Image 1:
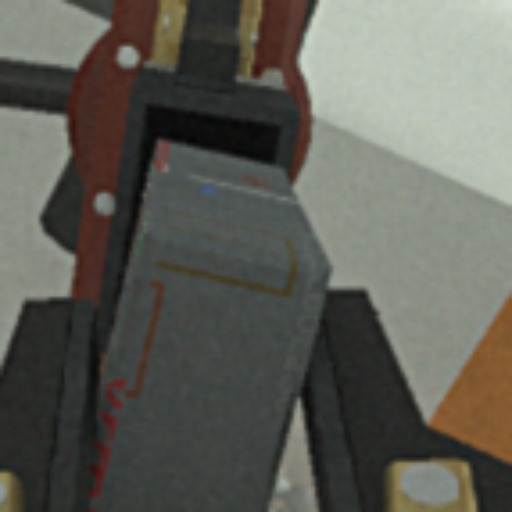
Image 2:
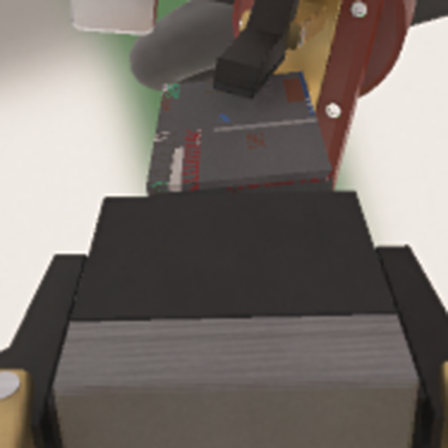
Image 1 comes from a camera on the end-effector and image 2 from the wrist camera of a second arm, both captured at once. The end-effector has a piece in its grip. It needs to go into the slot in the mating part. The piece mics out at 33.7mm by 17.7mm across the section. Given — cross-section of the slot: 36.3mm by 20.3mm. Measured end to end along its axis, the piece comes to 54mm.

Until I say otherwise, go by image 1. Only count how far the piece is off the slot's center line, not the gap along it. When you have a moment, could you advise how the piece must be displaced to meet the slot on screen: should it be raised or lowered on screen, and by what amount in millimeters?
Raised, 2.4 mm
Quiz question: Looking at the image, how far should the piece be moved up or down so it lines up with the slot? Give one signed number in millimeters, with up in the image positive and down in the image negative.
+2.4 mm
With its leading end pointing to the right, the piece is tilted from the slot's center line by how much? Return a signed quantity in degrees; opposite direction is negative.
-1
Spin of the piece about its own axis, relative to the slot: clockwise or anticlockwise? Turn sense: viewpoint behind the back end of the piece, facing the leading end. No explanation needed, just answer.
Clockwise
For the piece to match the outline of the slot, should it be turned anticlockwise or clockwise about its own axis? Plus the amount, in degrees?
Anticlockwise, 4°
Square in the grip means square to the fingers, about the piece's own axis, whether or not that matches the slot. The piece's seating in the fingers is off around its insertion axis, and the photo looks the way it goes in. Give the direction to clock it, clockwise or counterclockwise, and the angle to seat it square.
counterclockwise, 16°
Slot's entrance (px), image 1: (194, 233)
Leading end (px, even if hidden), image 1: (192, 268)
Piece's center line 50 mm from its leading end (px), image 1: (196, 403)
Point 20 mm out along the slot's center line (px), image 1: (193, 267)
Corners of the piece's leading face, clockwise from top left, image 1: (163, 146), (274, 172), (220, 386), (112, 360)
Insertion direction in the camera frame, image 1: [0.05, -0.14, 0.99]
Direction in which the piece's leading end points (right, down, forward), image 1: [0.03, -0.14, 0.99]
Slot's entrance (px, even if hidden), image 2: (230, 257)
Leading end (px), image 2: (242, 223)
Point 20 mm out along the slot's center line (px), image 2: (229, 198)
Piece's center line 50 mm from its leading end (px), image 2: (236, 116)
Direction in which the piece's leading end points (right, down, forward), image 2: [-0.01, 0.43, -0.90]
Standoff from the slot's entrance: 11.2 mm
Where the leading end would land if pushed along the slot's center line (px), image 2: (245, 258)
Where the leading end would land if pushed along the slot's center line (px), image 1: (192, 248)
